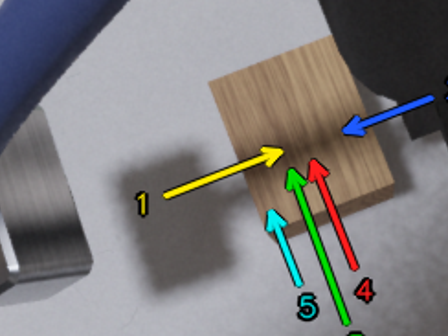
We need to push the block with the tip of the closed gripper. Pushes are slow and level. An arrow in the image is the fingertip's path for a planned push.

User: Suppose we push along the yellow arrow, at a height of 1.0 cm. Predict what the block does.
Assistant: It slides along with almost no turn.
